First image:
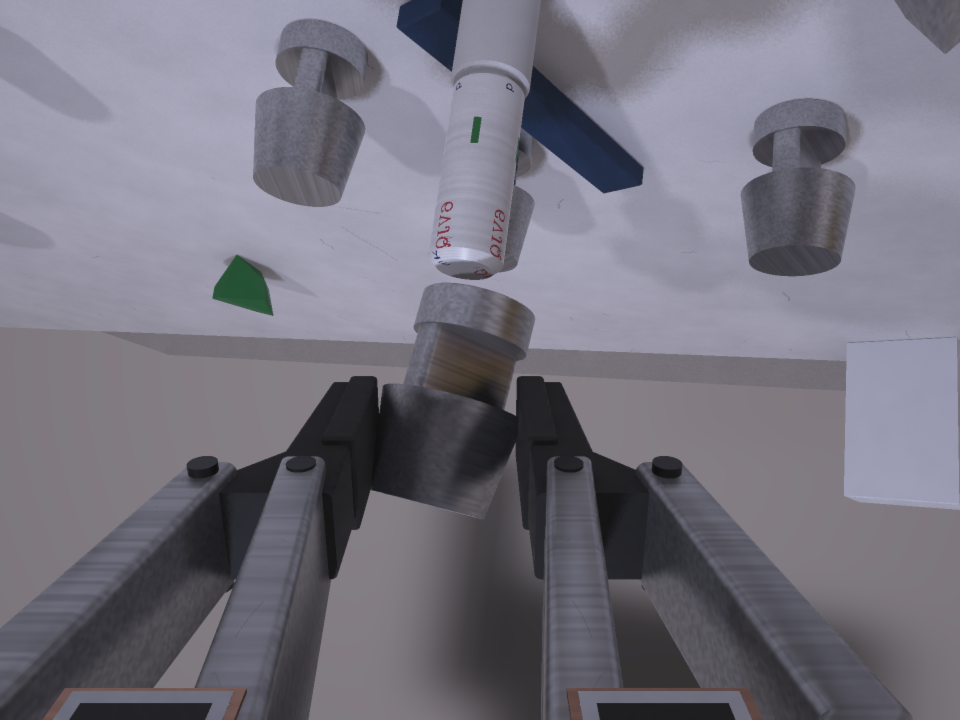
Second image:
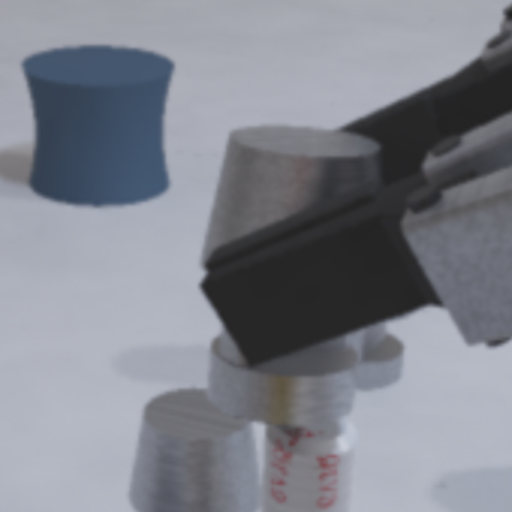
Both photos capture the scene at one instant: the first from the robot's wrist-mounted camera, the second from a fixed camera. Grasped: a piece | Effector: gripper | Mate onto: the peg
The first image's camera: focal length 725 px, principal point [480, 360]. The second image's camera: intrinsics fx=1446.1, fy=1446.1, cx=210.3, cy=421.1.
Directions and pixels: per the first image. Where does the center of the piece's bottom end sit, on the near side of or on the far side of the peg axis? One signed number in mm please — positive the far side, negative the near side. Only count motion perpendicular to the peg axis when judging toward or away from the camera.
4.6
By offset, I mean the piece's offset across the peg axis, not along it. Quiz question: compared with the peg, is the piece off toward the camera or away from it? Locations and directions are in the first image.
Away from it
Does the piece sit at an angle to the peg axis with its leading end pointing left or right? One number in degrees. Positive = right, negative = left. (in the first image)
7
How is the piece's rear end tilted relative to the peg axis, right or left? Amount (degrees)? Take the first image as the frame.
7° left
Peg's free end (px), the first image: [464, 269]
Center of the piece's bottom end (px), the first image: [479, 305]
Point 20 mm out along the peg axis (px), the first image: [451, 362]
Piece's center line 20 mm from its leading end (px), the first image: [456, 394]
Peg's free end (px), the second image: [311, 423]
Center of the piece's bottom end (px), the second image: [280, 398]
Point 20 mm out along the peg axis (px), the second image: [319, 316]
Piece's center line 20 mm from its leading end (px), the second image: [290, 284]
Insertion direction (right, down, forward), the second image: [-0.03, 0.88, 0.48]
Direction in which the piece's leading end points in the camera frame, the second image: [-0.07, 0.92, 0.38]
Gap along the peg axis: 5.8 mm
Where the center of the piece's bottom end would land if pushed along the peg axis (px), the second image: [278, 429]
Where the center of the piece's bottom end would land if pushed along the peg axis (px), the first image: [483, 279]
